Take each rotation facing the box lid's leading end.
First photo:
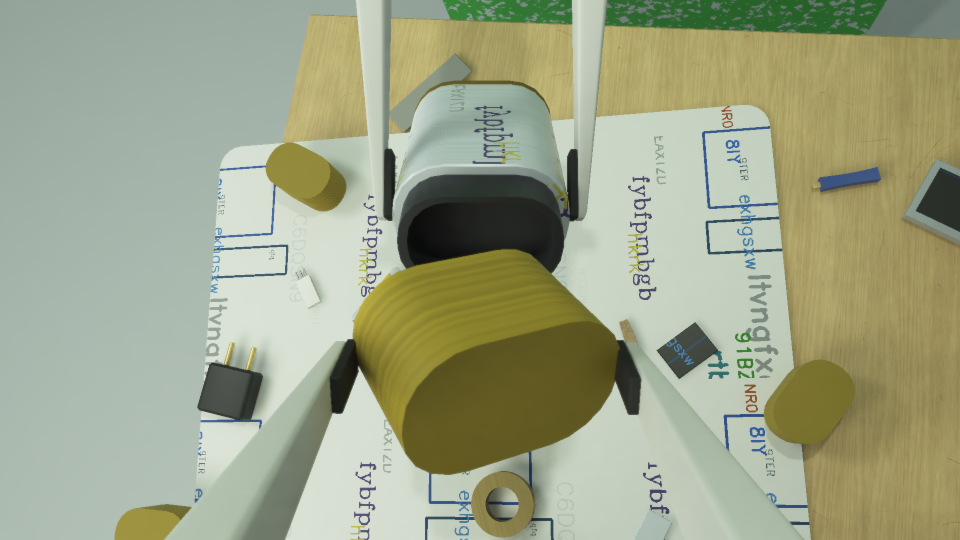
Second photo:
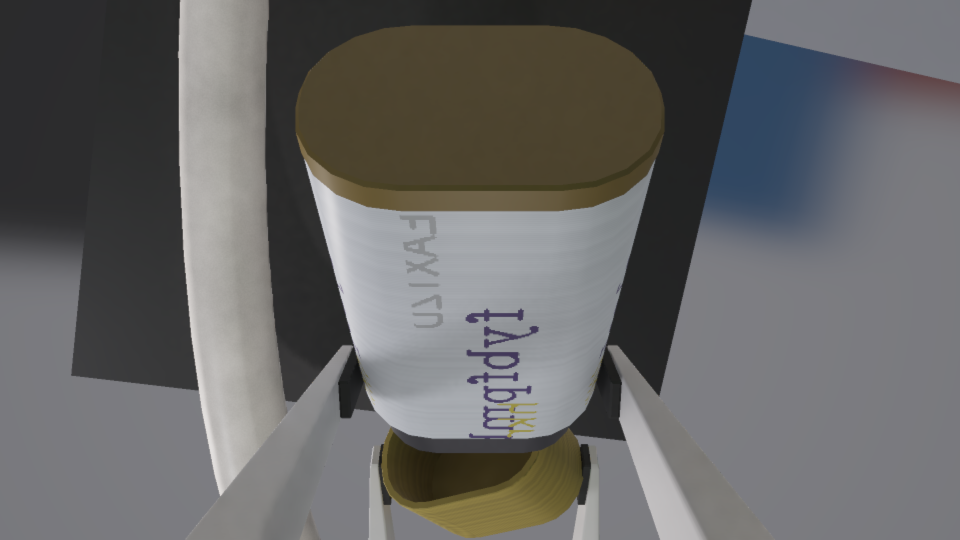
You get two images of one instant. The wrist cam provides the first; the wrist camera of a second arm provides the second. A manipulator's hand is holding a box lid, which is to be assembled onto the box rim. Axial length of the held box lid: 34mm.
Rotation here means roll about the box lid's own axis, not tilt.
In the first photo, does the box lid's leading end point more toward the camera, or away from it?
Away
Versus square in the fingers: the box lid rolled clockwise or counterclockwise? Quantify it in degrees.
Counterclockwise, 4°
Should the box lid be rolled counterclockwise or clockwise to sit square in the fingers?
Clockwise
